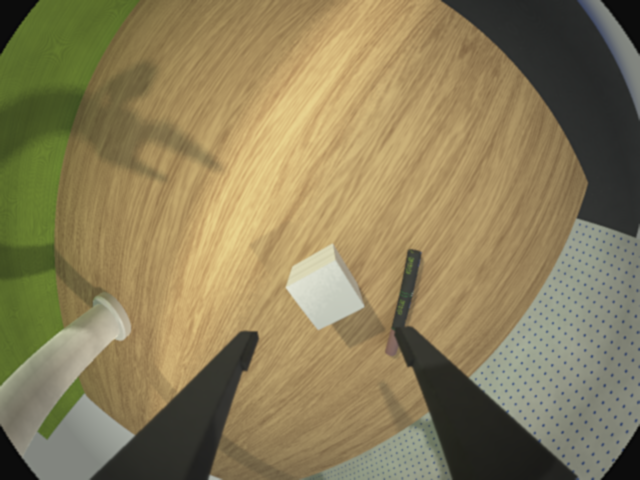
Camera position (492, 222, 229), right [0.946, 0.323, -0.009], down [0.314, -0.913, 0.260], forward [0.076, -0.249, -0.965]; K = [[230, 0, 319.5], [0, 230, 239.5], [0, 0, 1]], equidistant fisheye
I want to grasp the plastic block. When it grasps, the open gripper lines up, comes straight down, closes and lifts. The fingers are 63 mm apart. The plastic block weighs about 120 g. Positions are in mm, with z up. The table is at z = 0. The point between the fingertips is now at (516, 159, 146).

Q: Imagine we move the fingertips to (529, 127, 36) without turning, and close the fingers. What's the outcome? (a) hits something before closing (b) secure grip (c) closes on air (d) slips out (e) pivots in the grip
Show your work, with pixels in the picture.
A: Open fingertips: (293, 291) and (359, 289)
Their height above the table: 36 mm
Way in: clear.
The fingers overlap it by 14 mm from their tips.
Width at the pads: 59 mm
Once gripped, the pads press on it about 30° from head-on.
Weight: about 120 g
Center of mass: (325, 285), 1 mm horizontally from the middle of where it's gripped
The pads can hold that.
Answer: b

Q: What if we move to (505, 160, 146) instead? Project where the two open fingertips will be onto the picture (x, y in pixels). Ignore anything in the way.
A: (237, 325) and (374, 324)

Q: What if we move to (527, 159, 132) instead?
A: (285, 324) and (404, 319)
